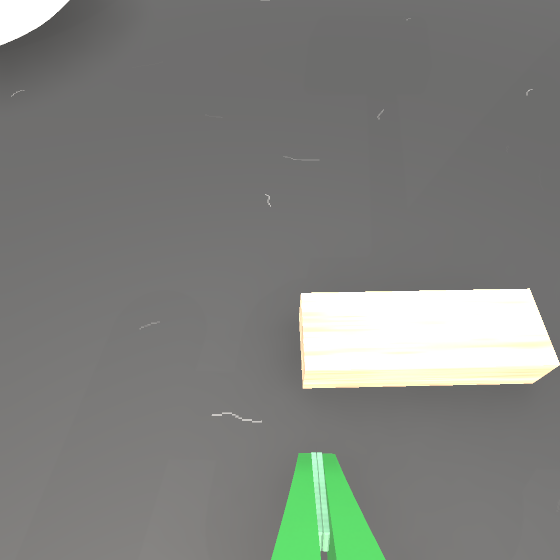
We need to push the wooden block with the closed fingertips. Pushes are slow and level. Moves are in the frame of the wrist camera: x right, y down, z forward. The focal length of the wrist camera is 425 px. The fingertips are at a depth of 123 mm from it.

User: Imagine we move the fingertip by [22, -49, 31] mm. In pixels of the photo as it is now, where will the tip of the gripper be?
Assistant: [370, 289]

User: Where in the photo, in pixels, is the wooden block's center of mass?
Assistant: [416, 338]

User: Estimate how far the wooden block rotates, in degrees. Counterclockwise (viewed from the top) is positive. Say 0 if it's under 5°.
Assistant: -46
